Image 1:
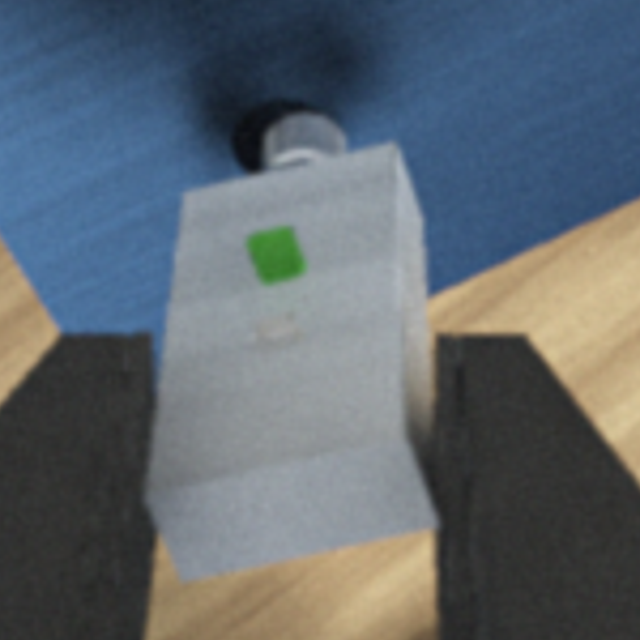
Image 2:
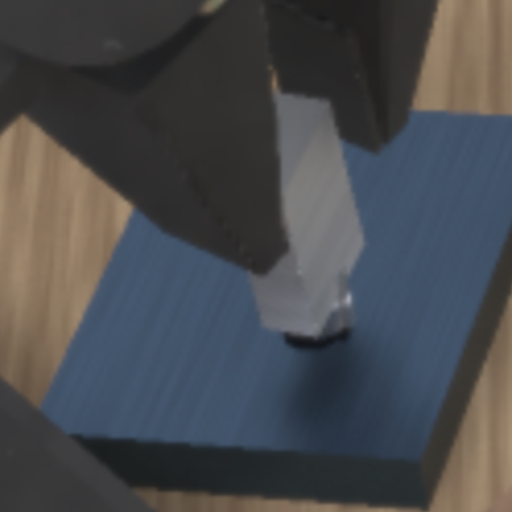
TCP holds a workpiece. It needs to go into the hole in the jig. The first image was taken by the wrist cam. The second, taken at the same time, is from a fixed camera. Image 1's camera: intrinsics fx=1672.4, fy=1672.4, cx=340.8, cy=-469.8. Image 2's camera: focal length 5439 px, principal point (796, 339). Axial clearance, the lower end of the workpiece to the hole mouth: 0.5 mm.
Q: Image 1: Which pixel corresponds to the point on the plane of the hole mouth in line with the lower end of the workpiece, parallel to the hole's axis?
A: (304, 140)
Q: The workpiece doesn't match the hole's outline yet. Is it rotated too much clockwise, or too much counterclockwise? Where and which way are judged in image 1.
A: It's rotated too much clockwise.
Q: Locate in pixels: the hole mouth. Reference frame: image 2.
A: (312, 331)
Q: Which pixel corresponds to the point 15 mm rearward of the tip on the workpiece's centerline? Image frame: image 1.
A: (298, 338)
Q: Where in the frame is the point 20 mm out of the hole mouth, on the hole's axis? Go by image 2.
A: (284, 173)
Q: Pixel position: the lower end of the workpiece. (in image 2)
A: (323, 319)
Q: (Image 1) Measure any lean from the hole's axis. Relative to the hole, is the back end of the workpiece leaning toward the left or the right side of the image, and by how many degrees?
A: Toward the left side, 9 degrees
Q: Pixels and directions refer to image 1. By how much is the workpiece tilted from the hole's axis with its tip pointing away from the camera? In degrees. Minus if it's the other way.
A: -3
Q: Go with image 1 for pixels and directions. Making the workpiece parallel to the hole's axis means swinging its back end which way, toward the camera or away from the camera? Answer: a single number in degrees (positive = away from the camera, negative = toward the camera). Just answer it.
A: -3
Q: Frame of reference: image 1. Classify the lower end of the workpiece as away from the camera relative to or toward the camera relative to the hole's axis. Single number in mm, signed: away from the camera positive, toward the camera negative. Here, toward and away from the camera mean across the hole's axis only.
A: 0
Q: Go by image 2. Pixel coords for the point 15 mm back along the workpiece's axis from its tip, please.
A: (296, 217)
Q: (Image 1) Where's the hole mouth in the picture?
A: (279, 141)
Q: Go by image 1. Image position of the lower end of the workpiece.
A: (305, 146)
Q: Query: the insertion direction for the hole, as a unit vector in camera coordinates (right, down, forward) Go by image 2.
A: [0.08, 0.77, 0.64]
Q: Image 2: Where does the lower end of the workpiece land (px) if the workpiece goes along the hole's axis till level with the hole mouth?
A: (323, 323)
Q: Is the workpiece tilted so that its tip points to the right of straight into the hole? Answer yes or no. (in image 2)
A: yes
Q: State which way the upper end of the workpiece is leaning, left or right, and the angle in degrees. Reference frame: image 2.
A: Left, 3 degrees
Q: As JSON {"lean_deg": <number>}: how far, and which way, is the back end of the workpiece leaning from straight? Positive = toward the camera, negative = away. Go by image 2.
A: {"lean_deg": 8}
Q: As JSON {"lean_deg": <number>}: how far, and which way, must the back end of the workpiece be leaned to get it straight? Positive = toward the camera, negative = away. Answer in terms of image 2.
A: {"lean_deg": -8}
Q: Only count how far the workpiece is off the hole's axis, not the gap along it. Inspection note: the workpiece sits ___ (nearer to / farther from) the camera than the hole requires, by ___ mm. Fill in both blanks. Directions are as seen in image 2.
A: Farther from, 1 mm
